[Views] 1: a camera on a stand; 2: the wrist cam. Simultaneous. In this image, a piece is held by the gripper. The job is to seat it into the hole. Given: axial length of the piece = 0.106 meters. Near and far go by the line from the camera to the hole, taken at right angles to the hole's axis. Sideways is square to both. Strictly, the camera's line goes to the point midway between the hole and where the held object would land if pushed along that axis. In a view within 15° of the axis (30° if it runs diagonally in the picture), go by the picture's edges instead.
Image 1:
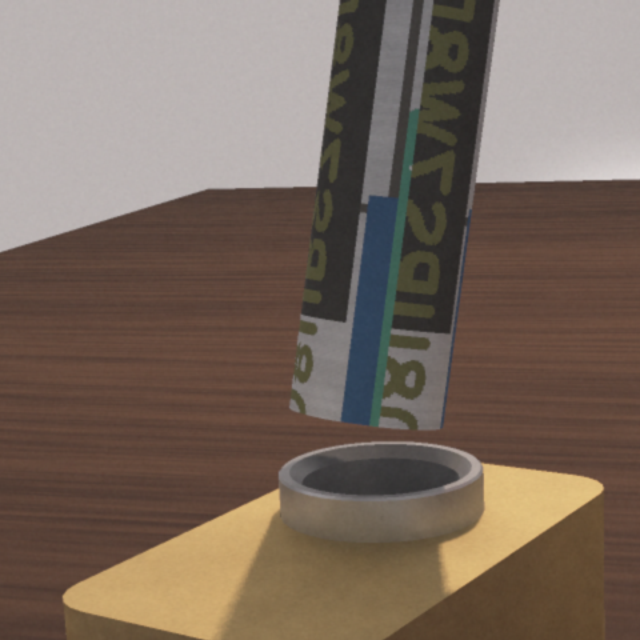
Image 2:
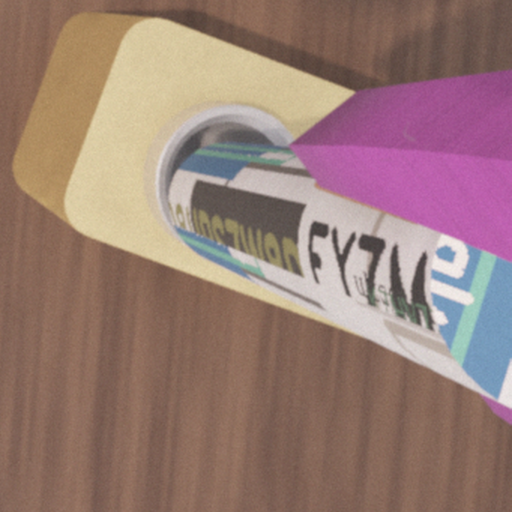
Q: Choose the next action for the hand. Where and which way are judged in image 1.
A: Tilt the piece's back end 10° left and 8° to the near side, pivoting on its tip. Shift the piece 2.0 mm right and 4.3 mm to the near side. Then push it straight in.
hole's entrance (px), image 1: (380, 468)
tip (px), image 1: (366, 416)
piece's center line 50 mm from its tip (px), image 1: (404, 113)
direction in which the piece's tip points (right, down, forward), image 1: [-0.12, 0.99, 0.09]
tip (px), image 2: (232, 204)
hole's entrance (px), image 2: (232, 182)
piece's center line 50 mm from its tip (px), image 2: (334, 232)
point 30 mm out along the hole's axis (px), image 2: (313, 216)
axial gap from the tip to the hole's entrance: 7.7 mm
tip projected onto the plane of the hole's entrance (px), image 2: (215, 196)
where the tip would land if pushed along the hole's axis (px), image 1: (367, 461)
